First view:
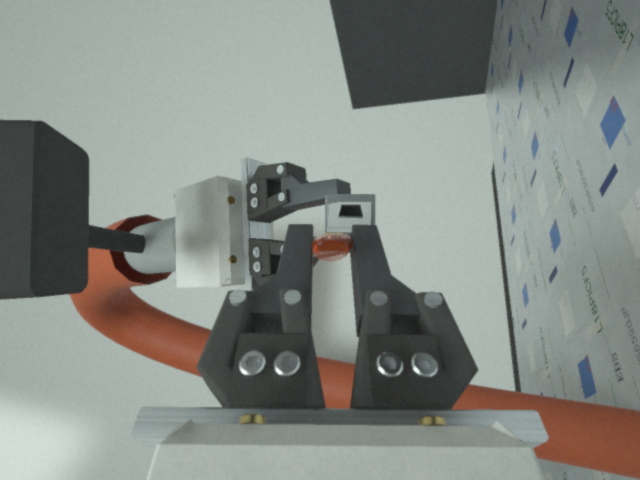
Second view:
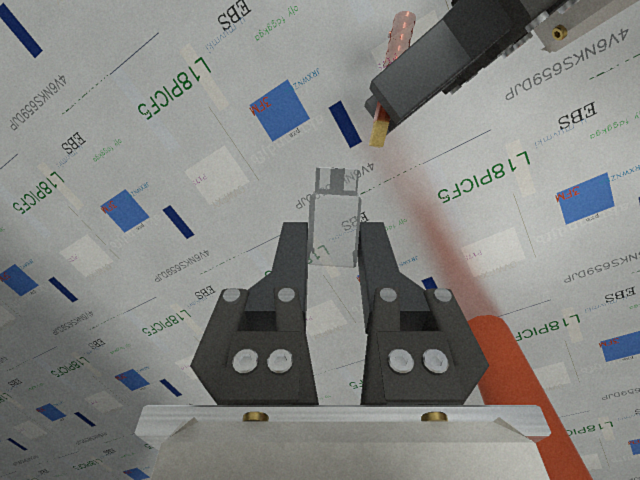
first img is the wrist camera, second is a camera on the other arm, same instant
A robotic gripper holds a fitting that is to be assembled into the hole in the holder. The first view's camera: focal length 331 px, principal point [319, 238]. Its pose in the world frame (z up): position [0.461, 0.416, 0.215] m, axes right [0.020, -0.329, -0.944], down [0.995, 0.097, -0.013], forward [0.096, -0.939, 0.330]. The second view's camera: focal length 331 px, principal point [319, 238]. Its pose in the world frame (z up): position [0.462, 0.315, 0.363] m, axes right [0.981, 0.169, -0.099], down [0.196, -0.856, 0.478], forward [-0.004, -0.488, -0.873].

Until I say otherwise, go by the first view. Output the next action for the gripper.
Swing the fitting's back end 8 degrees toward the top of the picture, pivoting on its tip. Turn it 3 degrees clockwise, as seen from its back end. Shift the fitting 7.1 mm to the right and 11.7 mm toward the top of the picture. Then guide it straight in.
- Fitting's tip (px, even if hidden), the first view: [333, 237]
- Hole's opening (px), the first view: [350, 210]
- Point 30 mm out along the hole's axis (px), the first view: [353, 198]
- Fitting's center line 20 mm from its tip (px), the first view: [332, 243]
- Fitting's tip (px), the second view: [375, 146]
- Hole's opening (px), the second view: [338, 168]
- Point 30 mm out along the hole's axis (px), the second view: [343, 75]
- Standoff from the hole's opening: 7.6 mm
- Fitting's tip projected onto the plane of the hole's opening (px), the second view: [373, 170]
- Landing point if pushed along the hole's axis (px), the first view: [334, 238]

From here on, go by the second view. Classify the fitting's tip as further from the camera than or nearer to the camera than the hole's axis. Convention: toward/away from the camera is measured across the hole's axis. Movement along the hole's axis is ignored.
Nearer

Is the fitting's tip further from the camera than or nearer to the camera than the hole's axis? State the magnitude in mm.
6.5 mm nearer
